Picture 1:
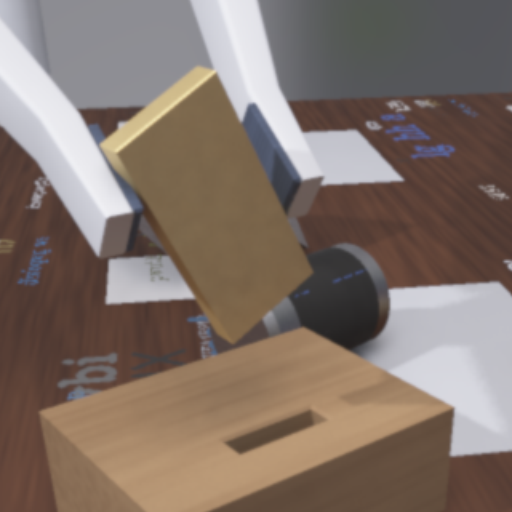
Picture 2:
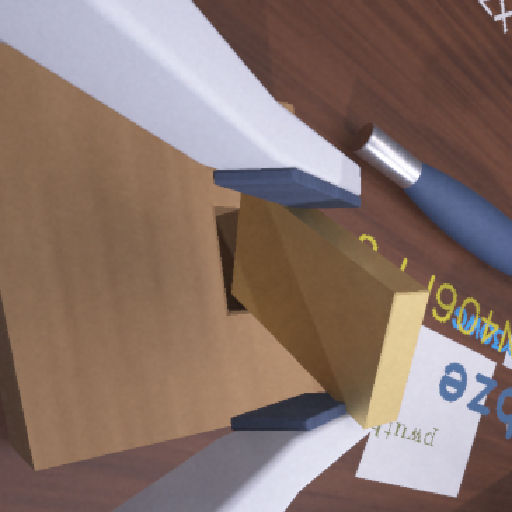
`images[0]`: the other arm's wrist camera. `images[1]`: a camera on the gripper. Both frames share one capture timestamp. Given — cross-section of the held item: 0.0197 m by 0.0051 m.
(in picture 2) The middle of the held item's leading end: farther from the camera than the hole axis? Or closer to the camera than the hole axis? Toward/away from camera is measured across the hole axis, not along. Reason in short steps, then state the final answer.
Picture 2: tip at (253, 237), hole at (238, 259)
Picture 1: tip at (265, 304), hole at (277, 428)
Let g be the gap along the axis, d the offset away from picture 2's camera, and s the offset downward in picture 2
s ≈ -3.4 mm
In picture 2 it looks 2.9 mm out along the axis: 0.37 g + 0.93 d + 0.03 s = 2.9
In picture 1 it looks 22.2 mm out along the axis: 0.86 g - 0.36 d - 0.35 s = 22.2
Solving: g = 22.1 mm, d = -5.6 mm
=> Closer
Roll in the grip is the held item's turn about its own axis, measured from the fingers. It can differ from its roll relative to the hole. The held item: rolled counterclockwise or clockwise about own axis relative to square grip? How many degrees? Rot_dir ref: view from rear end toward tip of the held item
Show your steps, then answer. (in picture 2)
Across its tip, its midline runs from (247, 291) to (259, 176)
Square in the fingers, that would run from (243, 292) to (263, 177)
So it's rolled about 3° counterclockwise
=> 3 deg counterclockwise
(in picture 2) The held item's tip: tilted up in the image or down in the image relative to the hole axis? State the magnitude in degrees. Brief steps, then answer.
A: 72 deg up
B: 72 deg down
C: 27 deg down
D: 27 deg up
Tip at (253, 237)
30 mm back along its center line: (354, 325)
If it were straight, that would be at (355, 217)
The difference has a component of 107.0 px down in the image
At about 7.83 px/mm, that's 107.0 / 7.83 = 13.7 mm
Its rear end leans asin(13.7 / 30) = 27° that way, so its tip points up in the image
=> D
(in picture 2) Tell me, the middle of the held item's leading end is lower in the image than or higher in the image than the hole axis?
Higher
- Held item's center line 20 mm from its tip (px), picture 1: (217, 215)
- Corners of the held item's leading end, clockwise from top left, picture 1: (218, 335), (296, 264), (313, 273), (233, 345)
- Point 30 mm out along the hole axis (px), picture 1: (273, 273)
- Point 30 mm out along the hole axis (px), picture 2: (315, 248)
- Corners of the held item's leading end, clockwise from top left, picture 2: (241, 174), (276, 178), (263, 291), (231, 292)
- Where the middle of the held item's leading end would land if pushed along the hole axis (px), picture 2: (202, 246)
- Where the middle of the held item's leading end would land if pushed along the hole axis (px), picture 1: (269, 412)
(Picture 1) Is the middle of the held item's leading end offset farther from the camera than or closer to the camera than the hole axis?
Farther
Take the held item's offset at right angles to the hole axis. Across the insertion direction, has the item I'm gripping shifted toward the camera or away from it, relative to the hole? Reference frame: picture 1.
It has shifted away from the camera.
